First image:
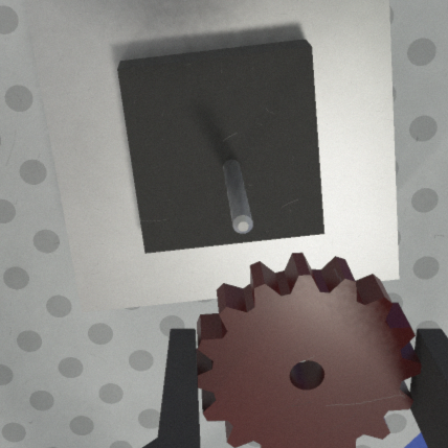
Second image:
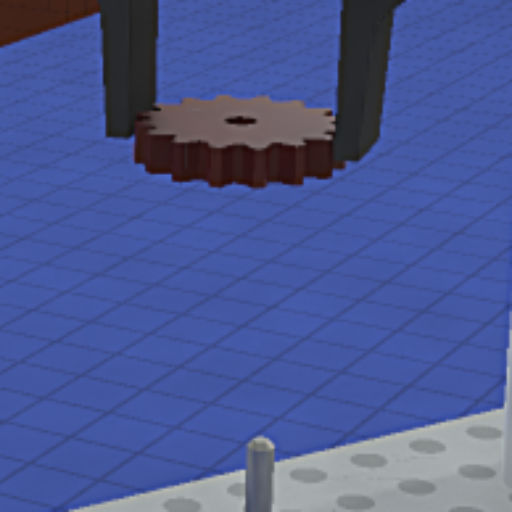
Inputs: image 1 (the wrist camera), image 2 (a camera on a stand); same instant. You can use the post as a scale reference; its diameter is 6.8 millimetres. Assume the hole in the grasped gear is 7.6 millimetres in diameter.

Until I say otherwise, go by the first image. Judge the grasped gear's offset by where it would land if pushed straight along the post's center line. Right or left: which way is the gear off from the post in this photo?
It's off to the right.
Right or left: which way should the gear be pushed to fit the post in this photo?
It should be pushed to the left.
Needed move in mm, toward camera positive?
-4.7 mm
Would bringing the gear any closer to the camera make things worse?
Yes
